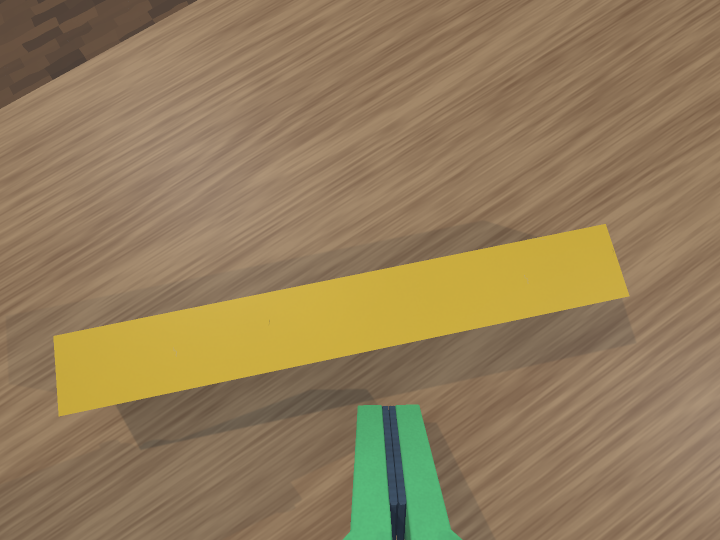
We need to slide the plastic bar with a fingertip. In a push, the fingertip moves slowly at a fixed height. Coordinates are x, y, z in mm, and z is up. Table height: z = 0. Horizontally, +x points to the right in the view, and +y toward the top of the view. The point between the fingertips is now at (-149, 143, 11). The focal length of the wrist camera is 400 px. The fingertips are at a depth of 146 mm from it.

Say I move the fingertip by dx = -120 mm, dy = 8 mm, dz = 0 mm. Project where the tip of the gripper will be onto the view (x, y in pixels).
(61, 400)

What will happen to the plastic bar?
It slides along with almost no turn.

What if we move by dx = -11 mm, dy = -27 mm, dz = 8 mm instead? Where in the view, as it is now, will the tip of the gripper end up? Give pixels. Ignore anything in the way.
(357, 510)

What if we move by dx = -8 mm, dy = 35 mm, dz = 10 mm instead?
(365, 323)

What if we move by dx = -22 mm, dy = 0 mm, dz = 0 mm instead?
(327, 422)

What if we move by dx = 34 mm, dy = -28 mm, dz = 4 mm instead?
(488, 510)

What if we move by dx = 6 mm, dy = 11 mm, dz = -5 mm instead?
(403, 390)
